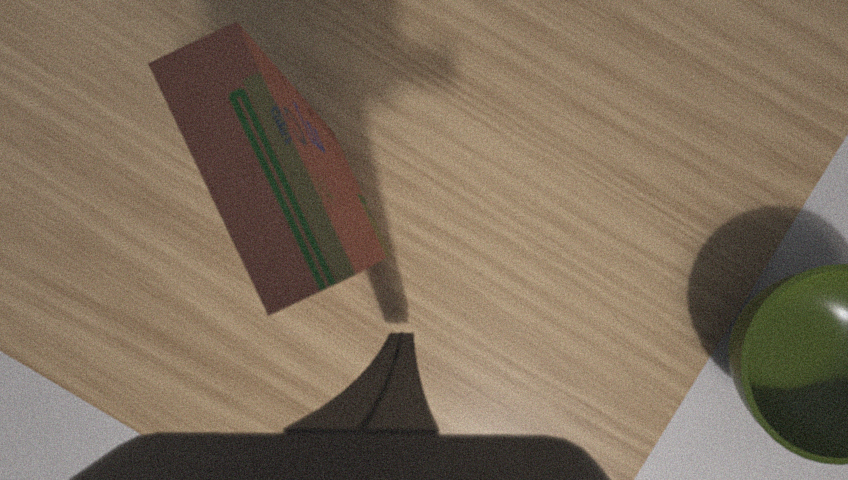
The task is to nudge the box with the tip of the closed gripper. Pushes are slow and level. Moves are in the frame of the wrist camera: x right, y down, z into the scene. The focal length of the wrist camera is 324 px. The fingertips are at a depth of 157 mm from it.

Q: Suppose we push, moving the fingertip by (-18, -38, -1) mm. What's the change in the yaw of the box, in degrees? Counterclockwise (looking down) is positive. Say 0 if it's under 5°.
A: 0
